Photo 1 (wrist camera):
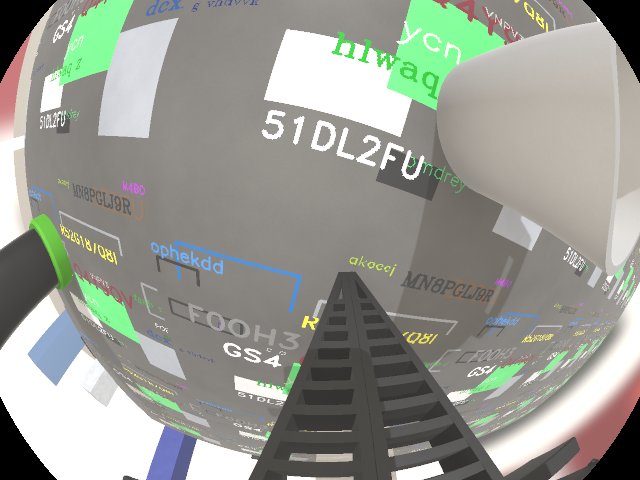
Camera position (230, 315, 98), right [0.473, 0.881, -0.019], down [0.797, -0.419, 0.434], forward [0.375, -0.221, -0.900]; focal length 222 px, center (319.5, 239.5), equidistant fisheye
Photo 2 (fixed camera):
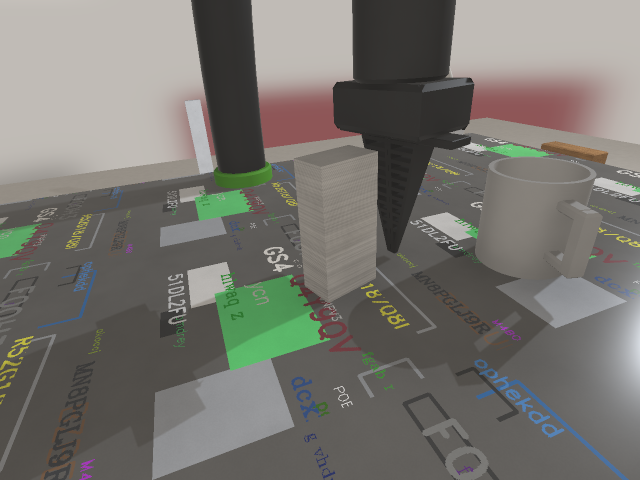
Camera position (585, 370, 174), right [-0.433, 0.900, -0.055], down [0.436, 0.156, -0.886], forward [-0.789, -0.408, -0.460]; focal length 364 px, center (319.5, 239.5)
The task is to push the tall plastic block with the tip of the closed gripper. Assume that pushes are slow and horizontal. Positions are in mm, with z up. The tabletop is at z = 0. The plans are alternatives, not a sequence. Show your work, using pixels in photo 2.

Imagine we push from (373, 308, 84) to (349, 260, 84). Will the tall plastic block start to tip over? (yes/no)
Center of mass: (338, 224)
Path: (384, 204) to (331, 185)
The push is 84 mm up, and the edge of the base is 16 mm past the center of mass.
Tipping takes table friction over about 0.2, and most tables have more.
Answer: yes

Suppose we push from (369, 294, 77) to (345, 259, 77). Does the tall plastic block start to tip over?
Center of mass: (338, 224)
Path: (364, 209) to (331, 192)
The push is 77 mm up, and the edge of the base is 16 mm past the center of mass.
Tipping takes table friction over about 0.2, and most tables have more.
Answer: Yes.
